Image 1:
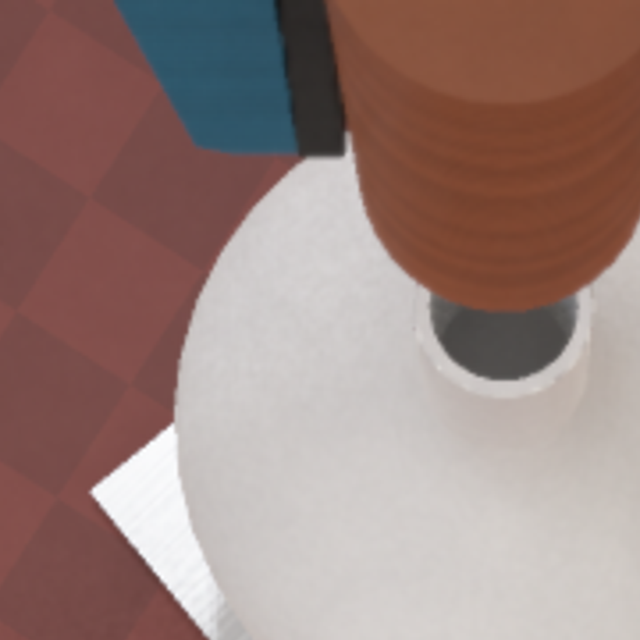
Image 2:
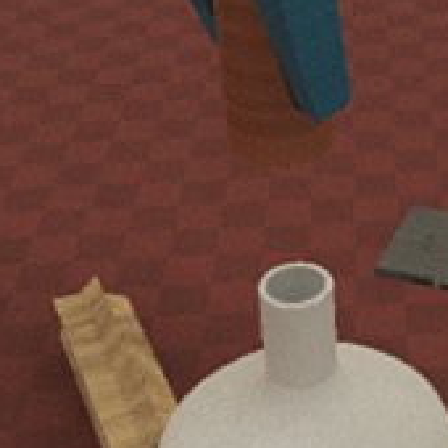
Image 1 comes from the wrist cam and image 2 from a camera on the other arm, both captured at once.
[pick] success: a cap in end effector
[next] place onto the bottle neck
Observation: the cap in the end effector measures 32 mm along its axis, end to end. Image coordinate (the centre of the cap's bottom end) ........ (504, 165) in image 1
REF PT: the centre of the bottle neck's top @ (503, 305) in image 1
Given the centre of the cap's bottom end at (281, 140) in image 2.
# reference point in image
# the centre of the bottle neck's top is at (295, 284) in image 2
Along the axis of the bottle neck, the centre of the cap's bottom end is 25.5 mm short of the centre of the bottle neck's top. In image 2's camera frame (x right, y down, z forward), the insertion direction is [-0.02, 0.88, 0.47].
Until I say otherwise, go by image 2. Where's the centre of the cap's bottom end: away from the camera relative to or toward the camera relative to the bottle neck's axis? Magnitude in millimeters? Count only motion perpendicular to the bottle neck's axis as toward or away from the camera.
toward, 0.3 mm
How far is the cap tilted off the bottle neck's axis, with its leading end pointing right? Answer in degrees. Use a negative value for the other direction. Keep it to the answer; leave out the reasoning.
0
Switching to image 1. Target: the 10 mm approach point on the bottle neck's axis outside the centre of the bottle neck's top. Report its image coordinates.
(503, 260)
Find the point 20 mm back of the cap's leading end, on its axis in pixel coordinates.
(505, 22)
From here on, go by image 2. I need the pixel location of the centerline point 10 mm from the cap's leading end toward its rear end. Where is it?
(277, 77)
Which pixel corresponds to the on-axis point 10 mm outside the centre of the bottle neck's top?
(291, 229)
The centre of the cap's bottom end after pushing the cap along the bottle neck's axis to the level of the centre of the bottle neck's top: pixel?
(292, 285)
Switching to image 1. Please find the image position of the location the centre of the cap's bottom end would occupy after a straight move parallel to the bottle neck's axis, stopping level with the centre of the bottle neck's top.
(504, 296)
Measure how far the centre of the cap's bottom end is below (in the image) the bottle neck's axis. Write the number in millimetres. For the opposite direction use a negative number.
-0.6
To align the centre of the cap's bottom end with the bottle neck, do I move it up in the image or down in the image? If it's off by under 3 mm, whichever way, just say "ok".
ok
